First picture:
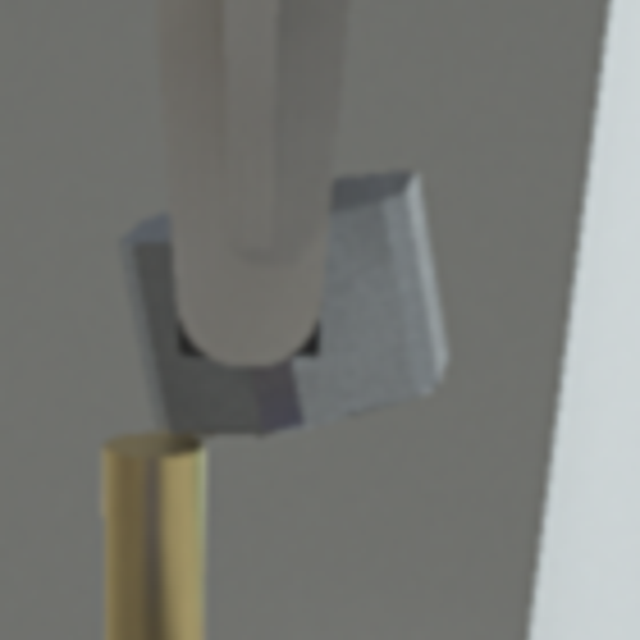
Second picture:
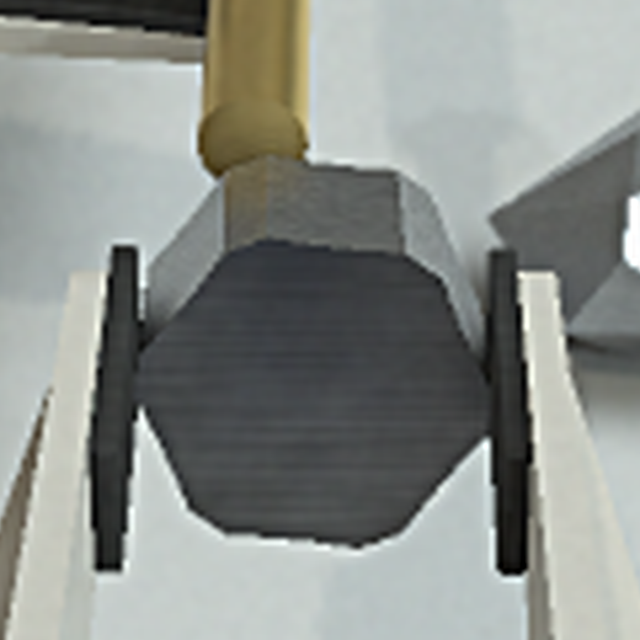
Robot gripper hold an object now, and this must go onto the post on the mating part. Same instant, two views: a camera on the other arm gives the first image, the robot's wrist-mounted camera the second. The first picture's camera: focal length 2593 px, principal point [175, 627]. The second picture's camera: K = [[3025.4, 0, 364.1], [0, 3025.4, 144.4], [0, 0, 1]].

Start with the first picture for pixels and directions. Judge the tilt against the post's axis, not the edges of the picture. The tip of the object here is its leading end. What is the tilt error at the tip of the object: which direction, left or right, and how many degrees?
Right, 11°
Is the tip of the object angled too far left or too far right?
Too far right
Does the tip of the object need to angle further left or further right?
Further left
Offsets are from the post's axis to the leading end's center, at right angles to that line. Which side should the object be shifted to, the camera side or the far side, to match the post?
The camera side, 3.8 mm.
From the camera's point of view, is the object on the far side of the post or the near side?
The far side
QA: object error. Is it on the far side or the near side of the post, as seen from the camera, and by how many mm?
Far side, 3.8 mm
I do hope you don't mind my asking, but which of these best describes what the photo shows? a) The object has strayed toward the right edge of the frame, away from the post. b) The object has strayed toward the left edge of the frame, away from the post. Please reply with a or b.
a
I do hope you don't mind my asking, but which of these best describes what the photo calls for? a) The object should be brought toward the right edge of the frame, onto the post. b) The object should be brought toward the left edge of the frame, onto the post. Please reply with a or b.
b
